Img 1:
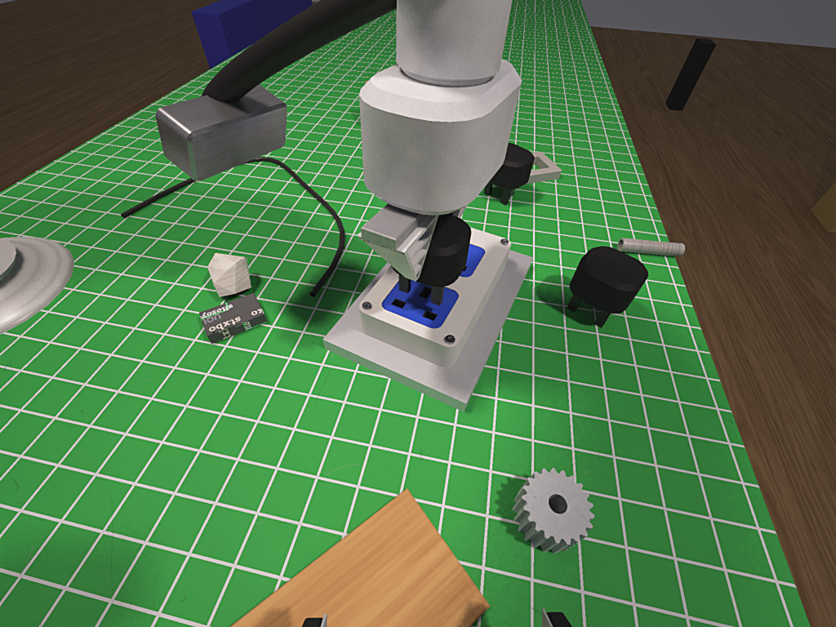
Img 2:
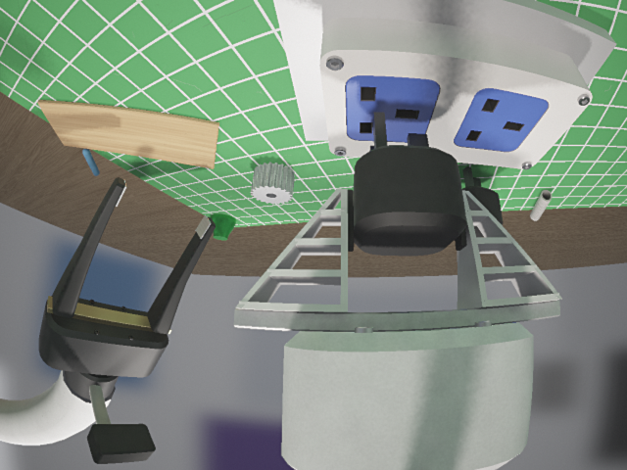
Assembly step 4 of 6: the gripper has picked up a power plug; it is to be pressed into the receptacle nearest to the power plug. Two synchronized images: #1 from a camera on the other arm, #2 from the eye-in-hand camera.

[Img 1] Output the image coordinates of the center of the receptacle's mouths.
x=420, y=299
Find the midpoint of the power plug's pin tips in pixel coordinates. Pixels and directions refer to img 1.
x=427, y=287
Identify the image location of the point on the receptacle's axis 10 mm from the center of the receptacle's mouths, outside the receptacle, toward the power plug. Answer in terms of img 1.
x=421, y=288
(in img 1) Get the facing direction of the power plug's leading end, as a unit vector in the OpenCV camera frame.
[-0.04, 0.67, 0.74]
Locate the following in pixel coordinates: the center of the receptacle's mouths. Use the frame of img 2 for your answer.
x=389, y=113
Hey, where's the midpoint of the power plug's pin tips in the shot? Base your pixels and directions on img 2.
x=399, y=134
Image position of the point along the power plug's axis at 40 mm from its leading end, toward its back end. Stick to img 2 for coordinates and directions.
x=406, y=226
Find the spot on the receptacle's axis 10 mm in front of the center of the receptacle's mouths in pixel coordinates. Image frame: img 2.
x=391, y=131
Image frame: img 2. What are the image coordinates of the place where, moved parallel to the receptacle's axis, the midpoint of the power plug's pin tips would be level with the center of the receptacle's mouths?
x=397, y=117
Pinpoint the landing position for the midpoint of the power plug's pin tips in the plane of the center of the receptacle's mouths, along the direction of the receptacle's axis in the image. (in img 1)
x=426, y=297
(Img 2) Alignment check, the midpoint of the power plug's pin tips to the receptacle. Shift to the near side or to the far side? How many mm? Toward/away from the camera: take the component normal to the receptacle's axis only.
Near side, 3 mm
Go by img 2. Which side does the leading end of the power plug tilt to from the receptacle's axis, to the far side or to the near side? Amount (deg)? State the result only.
0 deg
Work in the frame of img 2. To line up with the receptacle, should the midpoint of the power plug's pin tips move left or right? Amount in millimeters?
Left, 3 mm
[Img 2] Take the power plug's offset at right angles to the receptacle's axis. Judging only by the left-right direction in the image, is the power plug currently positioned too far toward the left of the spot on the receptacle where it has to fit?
No
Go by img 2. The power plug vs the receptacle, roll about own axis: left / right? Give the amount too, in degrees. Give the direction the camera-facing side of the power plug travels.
Right, 1 deg
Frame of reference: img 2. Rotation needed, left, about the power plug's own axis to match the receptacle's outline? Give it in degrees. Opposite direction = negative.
+1
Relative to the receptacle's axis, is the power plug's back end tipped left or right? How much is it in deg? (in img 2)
Right, 1 deg
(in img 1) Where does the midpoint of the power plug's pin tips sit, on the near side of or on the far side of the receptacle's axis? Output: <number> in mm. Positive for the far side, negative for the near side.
+2
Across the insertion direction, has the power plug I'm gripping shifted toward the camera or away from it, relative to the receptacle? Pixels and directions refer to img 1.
It has shifted away from the camera.
